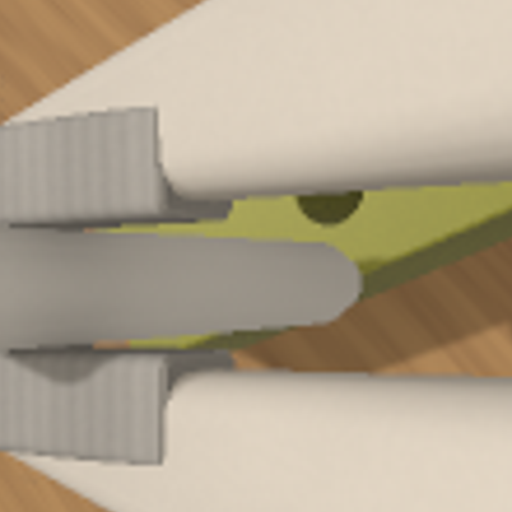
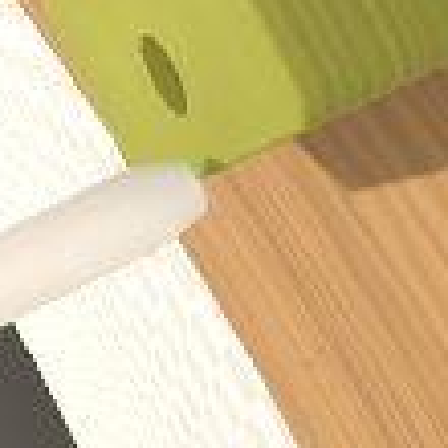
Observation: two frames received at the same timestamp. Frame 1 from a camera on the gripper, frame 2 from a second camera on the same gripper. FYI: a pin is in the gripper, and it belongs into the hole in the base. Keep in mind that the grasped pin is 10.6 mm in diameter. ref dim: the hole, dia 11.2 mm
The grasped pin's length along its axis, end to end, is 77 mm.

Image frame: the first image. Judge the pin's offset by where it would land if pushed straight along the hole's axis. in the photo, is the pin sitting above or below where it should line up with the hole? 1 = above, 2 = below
2
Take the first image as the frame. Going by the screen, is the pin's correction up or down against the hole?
The correction is up on the screen.
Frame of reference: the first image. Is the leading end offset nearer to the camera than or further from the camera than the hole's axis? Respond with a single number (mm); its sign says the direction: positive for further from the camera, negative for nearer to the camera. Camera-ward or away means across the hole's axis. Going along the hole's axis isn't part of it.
-3
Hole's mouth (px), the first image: (328, 185)
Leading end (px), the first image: (338, 282)
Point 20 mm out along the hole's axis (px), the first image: (256, 176)
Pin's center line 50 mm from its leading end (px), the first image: (116, 286)
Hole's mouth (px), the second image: (163, 75)
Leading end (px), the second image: (191, 185)
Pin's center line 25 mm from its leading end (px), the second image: (13, 272)
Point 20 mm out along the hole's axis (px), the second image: (20, 144)
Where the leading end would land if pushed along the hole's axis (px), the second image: (210, 176)
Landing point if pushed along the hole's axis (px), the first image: (346, 282)
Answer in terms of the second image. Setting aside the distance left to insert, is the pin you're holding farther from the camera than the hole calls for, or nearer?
Farther
